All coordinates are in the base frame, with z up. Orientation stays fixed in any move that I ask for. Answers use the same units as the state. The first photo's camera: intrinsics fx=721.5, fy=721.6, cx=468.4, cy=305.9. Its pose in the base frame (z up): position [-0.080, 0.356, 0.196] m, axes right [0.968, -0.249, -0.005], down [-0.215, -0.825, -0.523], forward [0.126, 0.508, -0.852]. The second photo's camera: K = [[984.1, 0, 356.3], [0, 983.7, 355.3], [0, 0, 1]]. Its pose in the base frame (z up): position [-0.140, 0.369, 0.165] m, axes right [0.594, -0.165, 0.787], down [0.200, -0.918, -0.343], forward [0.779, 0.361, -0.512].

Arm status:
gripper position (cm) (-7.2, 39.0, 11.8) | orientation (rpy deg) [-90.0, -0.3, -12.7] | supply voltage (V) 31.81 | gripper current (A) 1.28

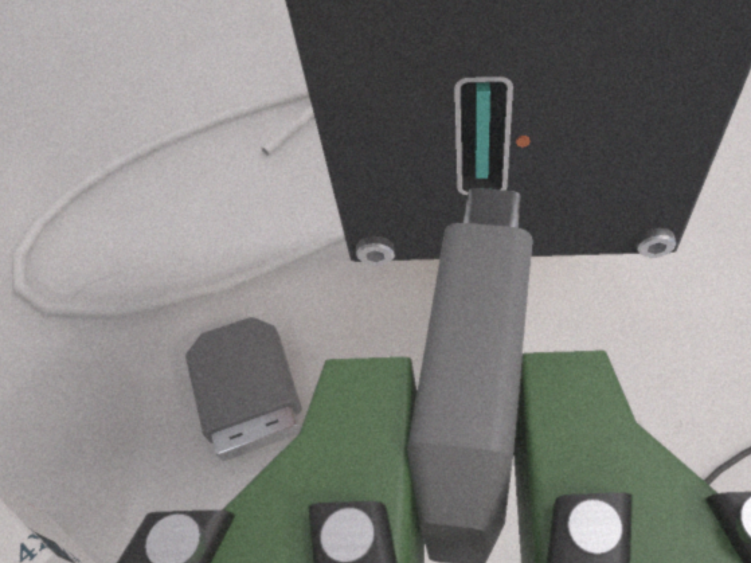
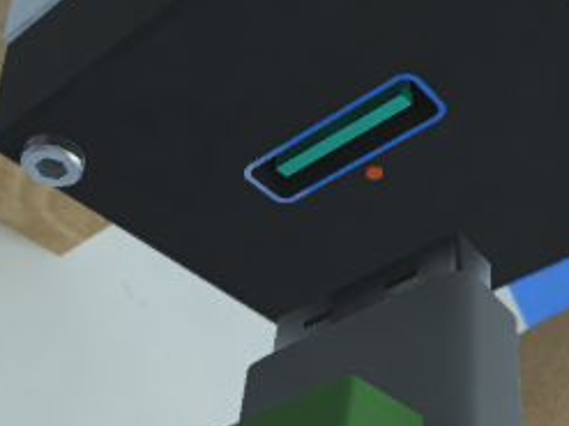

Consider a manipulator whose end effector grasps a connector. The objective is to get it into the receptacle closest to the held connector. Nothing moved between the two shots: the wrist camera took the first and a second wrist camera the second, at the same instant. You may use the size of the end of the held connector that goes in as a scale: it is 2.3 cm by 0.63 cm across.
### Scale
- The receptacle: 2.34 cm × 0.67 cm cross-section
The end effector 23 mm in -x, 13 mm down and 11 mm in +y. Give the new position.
(-9.5, 40.1, 10.5)
